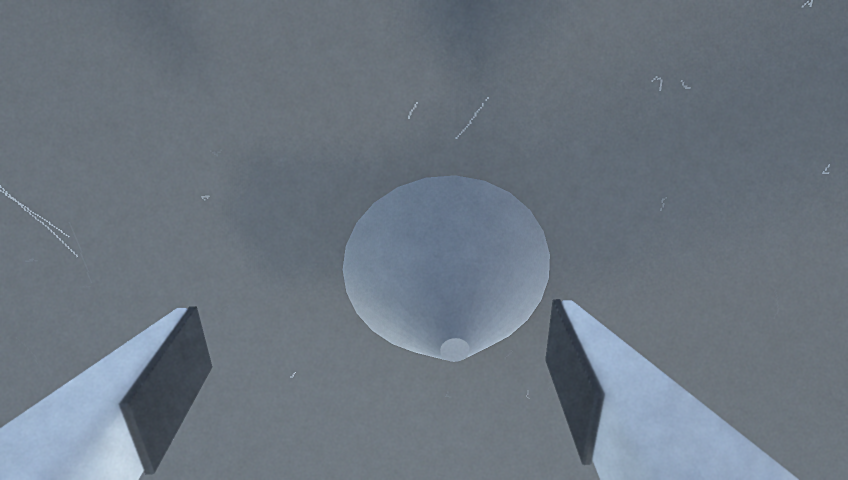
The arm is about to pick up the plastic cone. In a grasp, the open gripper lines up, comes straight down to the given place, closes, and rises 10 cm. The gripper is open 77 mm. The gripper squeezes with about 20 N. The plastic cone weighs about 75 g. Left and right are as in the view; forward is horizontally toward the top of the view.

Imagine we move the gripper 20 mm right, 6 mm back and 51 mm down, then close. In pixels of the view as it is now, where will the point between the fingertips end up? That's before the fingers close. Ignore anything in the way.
[450, 251]

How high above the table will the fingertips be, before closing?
24 mm

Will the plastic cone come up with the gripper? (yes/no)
no
